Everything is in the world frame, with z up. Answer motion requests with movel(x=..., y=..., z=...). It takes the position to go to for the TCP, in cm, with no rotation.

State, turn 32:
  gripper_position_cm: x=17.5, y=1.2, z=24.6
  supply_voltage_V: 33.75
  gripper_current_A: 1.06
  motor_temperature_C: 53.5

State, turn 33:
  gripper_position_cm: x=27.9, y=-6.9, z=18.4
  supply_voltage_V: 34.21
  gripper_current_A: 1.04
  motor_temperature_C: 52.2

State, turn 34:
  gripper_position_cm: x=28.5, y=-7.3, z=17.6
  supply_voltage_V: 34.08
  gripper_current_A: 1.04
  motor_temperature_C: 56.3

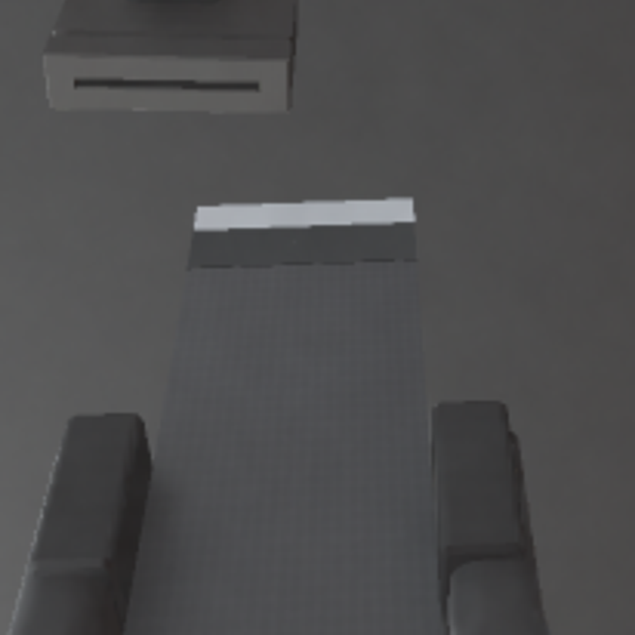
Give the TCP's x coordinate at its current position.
28.5 cm
